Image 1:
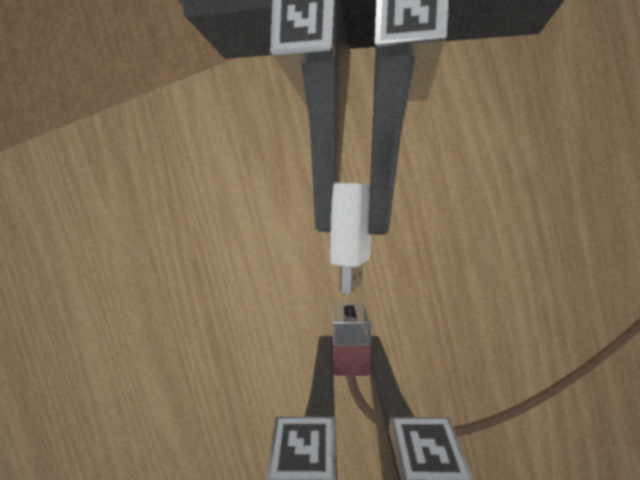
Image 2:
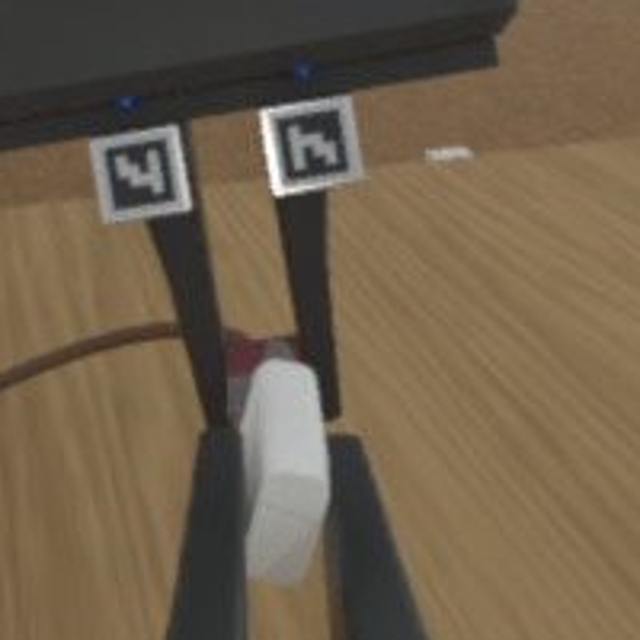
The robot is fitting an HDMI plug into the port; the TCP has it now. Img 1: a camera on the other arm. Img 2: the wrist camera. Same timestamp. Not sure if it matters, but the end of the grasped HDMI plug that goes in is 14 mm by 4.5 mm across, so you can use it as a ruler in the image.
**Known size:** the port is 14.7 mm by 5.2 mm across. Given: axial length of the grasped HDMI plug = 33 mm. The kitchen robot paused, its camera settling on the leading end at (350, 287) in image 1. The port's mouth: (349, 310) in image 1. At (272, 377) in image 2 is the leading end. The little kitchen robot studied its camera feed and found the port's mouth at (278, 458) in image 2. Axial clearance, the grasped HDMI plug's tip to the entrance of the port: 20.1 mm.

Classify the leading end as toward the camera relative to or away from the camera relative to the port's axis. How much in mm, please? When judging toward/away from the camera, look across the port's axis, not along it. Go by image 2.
toward, 30.8 mm
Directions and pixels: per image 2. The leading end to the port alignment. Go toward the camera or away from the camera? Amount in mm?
away, 30.8 mm
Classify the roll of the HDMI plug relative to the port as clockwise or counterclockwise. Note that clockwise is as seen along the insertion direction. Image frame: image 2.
clockwise
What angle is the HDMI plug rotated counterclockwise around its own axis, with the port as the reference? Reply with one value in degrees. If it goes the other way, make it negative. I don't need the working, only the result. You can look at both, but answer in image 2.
-22.4
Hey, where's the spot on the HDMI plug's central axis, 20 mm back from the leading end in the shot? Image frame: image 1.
(352, 227)
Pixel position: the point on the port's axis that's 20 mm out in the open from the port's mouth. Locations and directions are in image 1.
(350, 266)
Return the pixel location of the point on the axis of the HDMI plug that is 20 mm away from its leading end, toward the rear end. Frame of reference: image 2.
(279, 459)
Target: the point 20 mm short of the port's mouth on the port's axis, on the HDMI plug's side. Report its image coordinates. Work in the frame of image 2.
(286, 535)
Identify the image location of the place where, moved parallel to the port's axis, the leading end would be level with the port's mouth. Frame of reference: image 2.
(265, 314)
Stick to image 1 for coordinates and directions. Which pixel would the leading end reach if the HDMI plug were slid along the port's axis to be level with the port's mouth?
(349, 345)
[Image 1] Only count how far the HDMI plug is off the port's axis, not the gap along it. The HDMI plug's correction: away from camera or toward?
Away from the camera.
